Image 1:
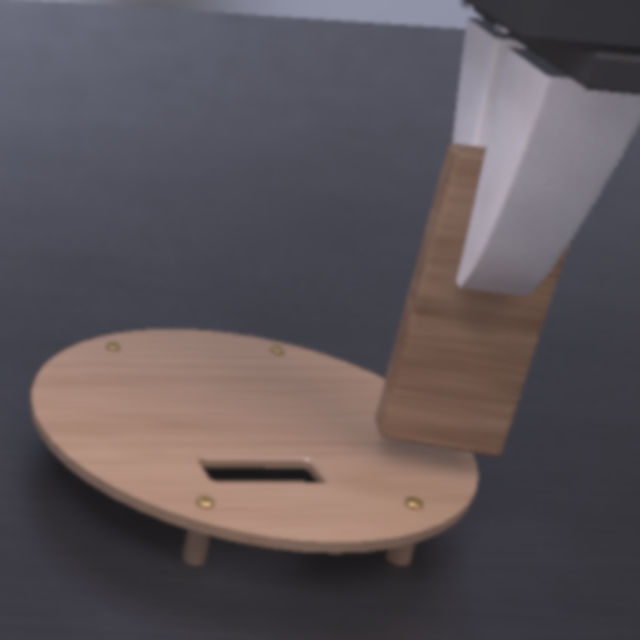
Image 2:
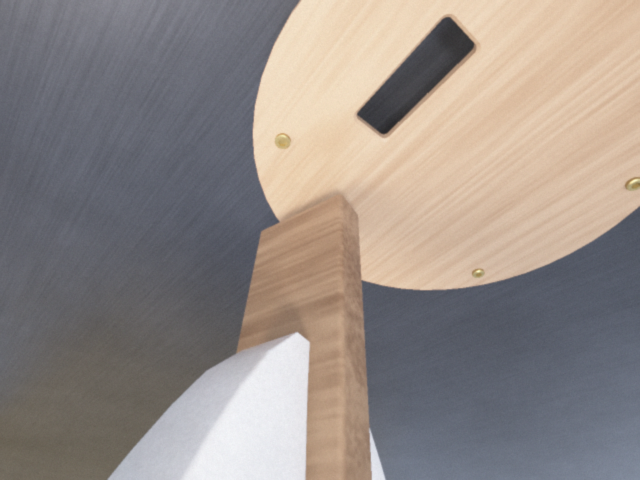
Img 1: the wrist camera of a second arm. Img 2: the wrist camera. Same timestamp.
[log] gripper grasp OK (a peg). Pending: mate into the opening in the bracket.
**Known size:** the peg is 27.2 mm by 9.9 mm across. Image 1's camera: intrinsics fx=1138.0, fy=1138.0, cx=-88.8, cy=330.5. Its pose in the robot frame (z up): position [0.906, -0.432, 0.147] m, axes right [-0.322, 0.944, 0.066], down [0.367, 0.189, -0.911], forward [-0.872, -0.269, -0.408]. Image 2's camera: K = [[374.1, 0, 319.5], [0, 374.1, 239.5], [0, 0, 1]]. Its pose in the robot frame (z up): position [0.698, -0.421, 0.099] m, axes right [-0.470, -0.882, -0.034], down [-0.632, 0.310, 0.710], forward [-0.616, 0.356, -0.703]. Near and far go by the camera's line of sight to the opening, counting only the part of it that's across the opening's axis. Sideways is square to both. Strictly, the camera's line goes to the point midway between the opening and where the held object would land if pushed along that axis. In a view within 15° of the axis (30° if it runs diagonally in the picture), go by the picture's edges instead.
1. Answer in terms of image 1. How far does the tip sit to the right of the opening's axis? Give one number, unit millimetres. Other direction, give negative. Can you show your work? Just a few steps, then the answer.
Tip at [435, 439], opening at [261, 469]
Gap along the axis ≈ 6.8 mm
Pushed straight in, it lands at [428, 463]
Its miss has a component of 159.8 px to the right
Scale that way ≈ 4.54 px/mm
Offset = 159.8 / 4.54 = 35.2 mm
So: 35.2
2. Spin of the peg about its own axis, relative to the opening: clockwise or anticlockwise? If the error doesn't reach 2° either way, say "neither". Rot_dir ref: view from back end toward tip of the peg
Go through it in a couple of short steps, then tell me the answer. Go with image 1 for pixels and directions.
Across its tip, its midline runs from [379, 429] to [492, 448]
Matched to the opening, that would run from [385, 437] to [485, 440]
So it's rolled about 19° clockwise
So: Clockwise
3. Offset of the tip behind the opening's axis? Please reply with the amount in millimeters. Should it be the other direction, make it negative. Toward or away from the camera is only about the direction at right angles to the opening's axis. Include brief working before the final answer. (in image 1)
Image 1: tip at [435, 439], opening at [261, 469]
Image 2: tip at [308, 222], opening at [412, 85]
Let g be the gap along the axis, d the offset away from image 1's camera, and s the offset to the right in image 1
s ≈ 35.2 mm
In image 1 it looks 16.5 mm out along the axis: 0.88 g + 0.47 d - 0.03 s = 16.5
In image 2 it looks 22.2 mm out along the axis: 0.43 g + 0.9 d - 0.09 s = 22.2
Solving: g = 6.6 mm, d = 25.0 mm
So: 25.0
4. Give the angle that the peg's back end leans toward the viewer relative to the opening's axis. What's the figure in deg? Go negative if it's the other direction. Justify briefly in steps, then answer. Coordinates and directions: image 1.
If it were straight, the peg would be seen about 65° from end-on
It's seen about 66° from end-on
Its back end leans 66 - 65 = 1° away from the viewer, so its tip points toward the viewer
So: -1
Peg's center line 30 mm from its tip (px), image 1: [469, 323]
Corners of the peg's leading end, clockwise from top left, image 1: [377, 422], [488, 440], [495, 456], [382, 437]
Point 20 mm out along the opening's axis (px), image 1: [278, 393]
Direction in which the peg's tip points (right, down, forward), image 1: [-0.08, 0.91, 0.40]
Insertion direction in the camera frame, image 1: [-0.07, 0.91, 0.41]
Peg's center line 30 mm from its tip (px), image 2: [300, 314]
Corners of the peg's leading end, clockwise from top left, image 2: [264, 230], [339, 194], [354, 214], [281, 246]
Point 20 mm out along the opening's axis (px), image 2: [427, 131]
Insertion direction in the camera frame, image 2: [0.03, -0.71, 0.70]
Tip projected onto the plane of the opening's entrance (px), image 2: [309, 206]
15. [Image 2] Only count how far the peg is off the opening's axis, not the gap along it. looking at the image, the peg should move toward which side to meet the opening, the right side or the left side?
the right side
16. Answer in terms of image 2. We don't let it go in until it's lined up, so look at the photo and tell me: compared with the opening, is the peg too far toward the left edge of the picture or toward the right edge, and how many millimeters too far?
Toward the left edge, 27.7 mm
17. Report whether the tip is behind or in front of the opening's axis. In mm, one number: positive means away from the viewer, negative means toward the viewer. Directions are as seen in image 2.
33.1
